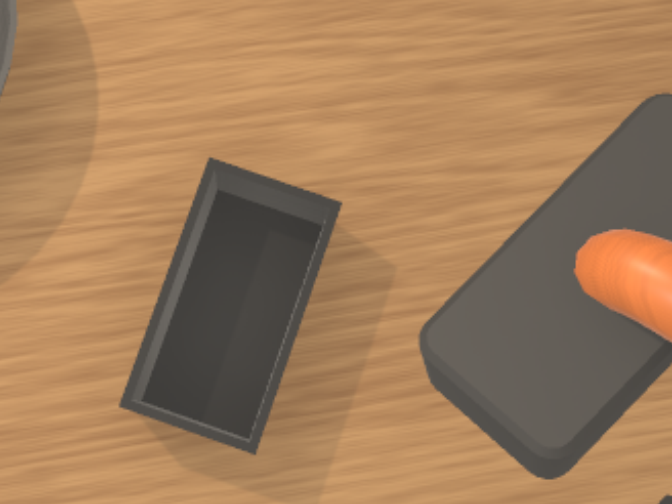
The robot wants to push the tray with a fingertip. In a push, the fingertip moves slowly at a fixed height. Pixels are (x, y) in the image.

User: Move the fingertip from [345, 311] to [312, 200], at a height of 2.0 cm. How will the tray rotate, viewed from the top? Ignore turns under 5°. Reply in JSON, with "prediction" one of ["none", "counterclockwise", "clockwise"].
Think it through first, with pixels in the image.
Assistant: In the image, it goes mostly up.
The center of mass is at [232, 309].
The push's line passes right of the center of mass.
Pushing up, right of the center of mass, turns it counterclockwise.
Answer: {"prediction": "counterclockwise"}
